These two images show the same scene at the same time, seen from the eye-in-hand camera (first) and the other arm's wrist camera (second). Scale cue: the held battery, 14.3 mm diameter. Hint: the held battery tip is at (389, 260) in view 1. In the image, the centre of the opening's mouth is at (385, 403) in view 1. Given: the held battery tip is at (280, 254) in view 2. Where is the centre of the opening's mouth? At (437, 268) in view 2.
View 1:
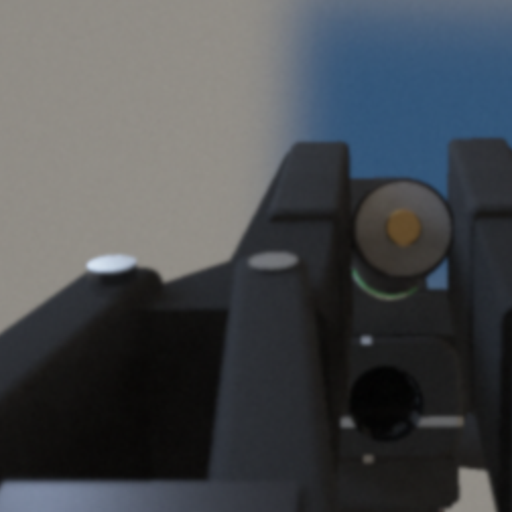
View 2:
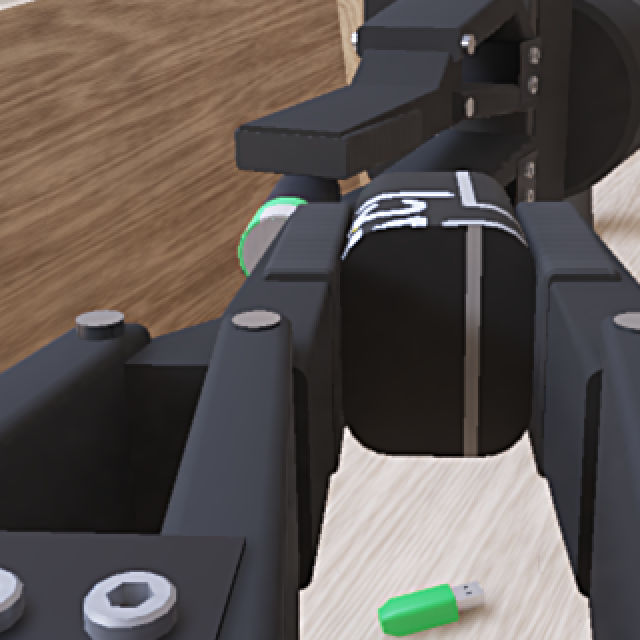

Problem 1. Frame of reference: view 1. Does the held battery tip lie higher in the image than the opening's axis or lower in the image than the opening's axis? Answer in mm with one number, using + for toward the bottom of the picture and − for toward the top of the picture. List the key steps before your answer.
Tip at (389, 260), opening at (385, 403)
Gap along the axis ≈ 11.3 mm
Pushed straight in, it lands at (387, 265)
Its miss has a component of 138.1 px toward the top of the picture
Scale that way ≈ 5.19 px/mm
Offset = 138.1 / 5.19 = 26.6 mm
So: -26.6
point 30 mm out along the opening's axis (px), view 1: (392, 412)
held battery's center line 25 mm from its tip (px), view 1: (395, 246)
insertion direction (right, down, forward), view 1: [0.02, 0.12, 0.99]
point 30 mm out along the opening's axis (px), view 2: (434, 224)
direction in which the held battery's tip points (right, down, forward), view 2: [-0.08, 0.28, -0.96]
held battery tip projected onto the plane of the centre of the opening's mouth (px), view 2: (271, 273)

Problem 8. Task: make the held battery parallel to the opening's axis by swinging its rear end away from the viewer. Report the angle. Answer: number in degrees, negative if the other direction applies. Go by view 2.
0
